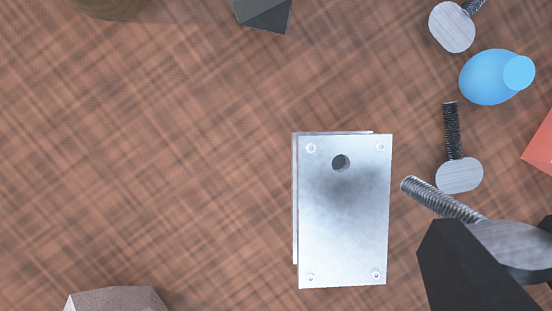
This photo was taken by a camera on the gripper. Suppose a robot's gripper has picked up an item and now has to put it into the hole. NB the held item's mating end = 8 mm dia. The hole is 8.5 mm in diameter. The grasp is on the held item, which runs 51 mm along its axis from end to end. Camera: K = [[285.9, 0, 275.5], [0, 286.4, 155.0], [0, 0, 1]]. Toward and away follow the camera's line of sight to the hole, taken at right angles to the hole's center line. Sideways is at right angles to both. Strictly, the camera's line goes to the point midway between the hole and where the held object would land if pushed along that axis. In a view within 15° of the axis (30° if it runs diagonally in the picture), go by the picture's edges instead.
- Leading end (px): (408, 183)
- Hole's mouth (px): (340, 163)
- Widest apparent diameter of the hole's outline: 19 px
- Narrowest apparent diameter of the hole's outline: 18 px
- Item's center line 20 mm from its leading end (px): (448, 209)
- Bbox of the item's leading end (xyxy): [399, 174, 416, 192]
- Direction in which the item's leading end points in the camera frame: [-0.26, -0.34, 0.90]
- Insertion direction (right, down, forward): [-0.06, -0.14, 0.99]
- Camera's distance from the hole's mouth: 13.2 cm
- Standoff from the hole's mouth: 17 mm
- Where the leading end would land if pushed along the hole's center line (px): (388, 174)
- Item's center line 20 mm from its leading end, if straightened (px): (439, 198)
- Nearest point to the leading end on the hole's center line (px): (353, 171)

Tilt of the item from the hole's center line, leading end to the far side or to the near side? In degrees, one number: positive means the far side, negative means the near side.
-16

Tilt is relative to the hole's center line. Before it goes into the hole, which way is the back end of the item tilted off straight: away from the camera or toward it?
The back end is tilted 16° away from the camera.

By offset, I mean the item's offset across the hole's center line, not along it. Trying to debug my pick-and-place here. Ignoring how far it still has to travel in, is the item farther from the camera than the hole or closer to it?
Farther

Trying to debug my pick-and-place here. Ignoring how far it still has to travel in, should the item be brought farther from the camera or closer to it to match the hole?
Closer
